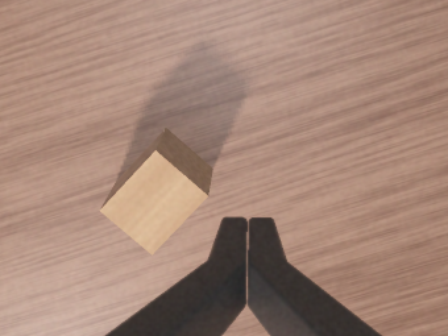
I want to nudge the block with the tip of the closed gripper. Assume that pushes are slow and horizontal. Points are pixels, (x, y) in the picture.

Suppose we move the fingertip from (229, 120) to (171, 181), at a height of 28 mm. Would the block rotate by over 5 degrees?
No
